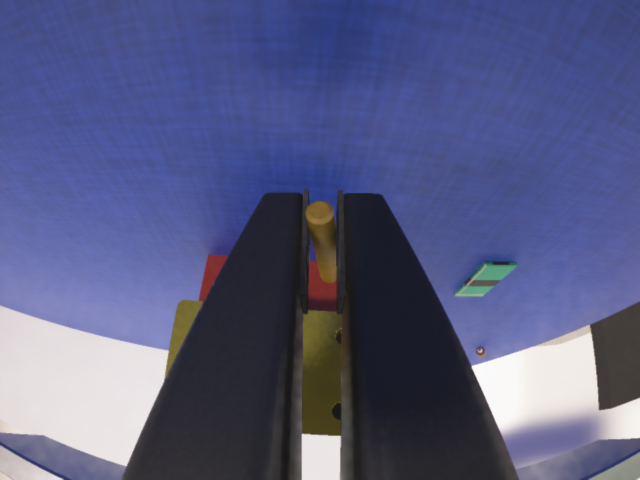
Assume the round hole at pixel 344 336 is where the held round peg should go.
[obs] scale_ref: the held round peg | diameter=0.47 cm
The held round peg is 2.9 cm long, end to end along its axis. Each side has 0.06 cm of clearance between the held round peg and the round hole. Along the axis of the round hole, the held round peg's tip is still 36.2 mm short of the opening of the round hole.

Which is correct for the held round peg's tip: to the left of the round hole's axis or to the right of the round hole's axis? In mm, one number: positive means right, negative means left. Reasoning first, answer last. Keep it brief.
Tip at x=330, y=274, round hole at x=344, y=336
Gap along the axis ≈ 36.2 mm
Pushed straight in, it lands at x=327, y=314
Its miss has a component of 16.3 px left
Scale that way ≈ 2.93 px/mm
Offset = 16.3 / 2.93 = 5.6 mm
Final answer: -5.6

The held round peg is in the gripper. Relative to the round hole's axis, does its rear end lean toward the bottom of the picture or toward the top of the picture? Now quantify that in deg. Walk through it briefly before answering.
Tip at x=330, y=274
20 mm back along its center line: x=323, y=236
If it were straight, that would be at x=332, y=234
The difference has a component of 2.3 px toward the bottom of the picture
At about 4.68 px/mm, that's 2.3 / 4.68 = 0.5 mm
Its rear end leans asin(0.5 / 20) = 1° that way, so its tip points toward the top of the picture
Final answer: Down, 1 deg

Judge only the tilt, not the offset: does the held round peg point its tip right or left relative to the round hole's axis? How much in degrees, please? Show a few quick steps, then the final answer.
Tip at x=330, y=274
20 mm back along its center line: x=323, y=236
If it were straight, that would be at x=332, y=234
The difference has a component of 8.7 px left
At about 5.36 px/mm, that's 8.7 / 5.36 = 1.6 mm
Its rear end leans asin(1.6 / 20) = 5° that way, so its tip points right
Final answer: Right, 5 deg

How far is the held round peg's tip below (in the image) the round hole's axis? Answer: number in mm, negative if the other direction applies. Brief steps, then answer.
Tip at x=330, y=274, round hole at x=344, y=336
Gap along the axis ≈ 36.2 mm
Pushed straight in, it lands at x=327, y=314
Its miss has a component of 22.2 px toward the top of the picture
Scale that way ≈ 2.83 px/mm
Offset = 22.2 / 2.83 = 7.8 mm
Final answer: -7.8

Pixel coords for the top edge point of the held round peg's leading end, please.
x=329, y=268

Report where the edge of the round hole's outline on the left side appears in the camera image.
x=335, y=336

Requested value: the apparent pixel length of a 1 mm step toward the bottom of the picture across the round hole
2.9

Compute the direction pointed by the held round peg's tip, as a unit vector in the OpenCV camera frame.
[0.09, 0.45, 0.89]
